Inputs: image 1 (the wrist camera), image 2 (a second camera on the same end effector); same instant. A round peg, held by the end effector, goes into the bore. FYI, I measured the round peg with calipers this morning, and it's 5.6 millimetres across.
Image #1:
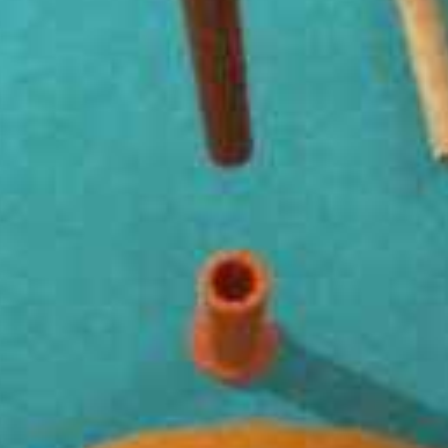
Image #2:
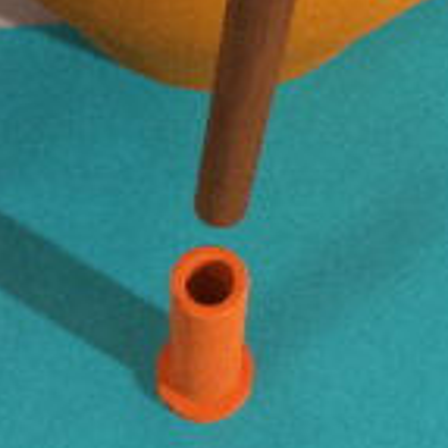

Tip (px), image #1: (229,147)
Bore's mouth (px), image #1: (234,281)
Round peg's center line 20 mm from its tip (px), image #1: (219,67)
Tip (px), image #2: (220,203)
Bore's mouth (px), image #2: (209,280)
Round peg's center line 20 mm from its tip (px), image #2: (239,107)
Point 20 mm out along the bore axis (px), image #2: (213,208)
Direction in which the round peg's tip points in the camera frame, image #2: [-0.14, 0.59, 0.79]
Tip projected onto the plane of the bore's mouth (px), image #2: (213,326)
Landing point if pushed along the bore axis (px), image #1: (228,241)
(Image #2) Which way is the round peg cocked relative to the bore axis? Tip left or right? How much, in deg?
3° left
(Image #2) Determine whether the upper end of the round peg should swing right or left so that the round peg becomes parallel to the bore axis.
Left
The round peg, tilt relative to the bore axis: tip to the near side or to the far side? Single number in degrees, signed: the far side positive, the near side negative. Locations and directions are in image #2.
0
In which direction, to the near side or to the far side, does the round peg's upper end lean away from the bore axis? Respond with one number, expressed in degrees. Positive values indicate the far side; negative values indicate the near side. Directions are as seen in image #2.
0
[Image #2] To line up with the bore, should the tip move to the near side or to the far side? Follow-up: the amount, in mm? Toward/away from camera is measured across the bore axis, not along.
5.9 mm to the far side
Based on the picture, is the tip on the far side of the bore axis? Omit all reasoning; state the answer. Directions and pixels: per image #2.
No
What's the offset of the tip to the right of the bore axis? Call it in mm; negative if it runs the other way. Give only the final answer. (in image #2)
0.8
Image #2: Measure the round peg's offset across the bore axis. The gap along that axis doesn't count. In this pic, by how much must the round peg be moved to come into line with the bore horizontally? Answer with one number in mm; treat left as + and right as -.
+0.8 mm
